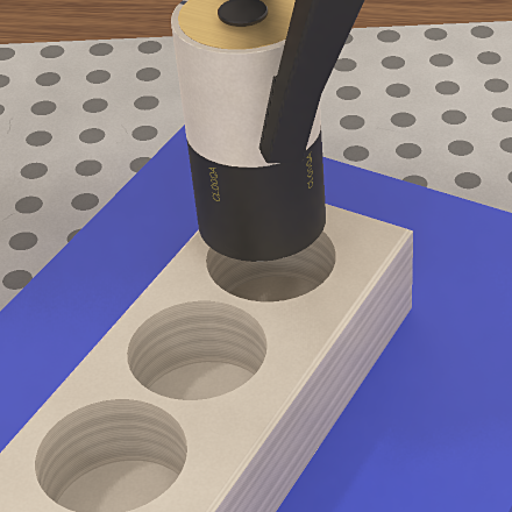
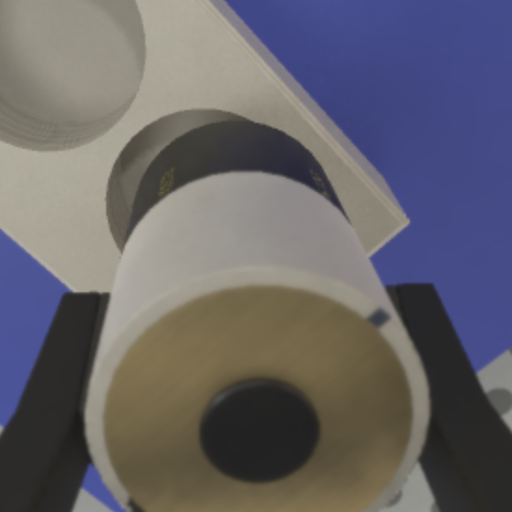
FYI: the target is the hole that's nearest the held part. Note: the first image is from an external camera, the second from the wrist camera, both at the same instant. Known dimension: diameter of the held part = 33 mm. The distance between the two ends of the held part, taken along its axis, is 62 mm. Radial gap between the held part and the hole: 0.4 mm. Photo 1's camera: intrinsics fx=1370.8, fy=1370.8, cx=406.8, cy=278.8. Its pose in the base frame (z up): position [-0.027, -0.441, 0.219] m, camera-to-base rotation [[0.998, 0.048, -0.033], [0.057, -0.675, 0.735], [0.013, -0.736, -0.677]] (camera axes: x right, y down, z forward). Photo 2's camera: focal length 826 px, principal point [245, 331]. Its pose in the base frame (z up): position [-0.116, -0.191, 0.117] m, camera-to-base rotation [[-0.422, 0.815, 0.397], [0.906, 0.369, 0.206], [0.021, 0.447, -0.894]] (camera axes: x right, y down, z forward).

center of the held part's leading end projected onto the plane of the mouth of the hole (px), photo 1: [264, 245]
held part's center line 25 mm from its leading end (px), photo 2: [242, 282]
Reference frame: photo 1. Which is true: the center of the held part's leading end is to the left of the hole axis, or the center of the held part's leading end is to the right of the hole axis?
left
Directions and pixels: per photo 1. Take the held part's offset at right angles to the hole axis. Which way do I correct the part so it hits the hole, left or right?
right
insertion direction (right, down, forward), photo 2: [-0.02, -0.45, 0.89]
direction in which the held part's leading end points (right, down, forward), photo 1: [0.00, 0.75, 0.66]
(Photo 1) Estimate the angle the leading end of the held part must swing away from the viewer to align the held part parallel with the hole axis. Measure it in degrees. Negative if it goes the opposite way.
1.5
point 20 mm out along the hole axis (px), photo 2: [201, 250]
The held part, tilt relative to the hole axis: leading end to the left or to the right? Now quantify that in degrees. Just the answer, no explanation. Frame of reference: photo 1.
0.8 deg right
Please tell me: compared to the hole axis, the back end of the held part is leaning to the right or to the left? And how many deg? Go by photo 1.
0.8 deg left
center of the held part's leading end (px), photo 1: [262, 221]
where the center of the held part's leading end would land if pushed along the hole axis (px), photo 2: [234, 206]
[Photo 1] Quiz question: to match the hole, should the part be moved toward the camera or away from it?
Toward it
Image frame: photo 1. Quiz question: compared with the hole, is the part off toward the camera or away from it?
Away from it
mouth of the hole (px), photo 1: [271, 257]
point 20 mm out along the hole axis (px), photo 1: [266, 197]
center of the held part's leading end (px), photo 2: [235, 222]
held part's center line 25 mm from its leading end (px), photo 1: [255, 142]
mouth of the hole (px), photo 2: [204, 208]
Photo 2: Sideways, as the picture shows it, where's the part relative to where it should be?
Too far right
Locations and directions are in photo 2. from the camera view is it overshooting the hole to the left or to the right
to the right
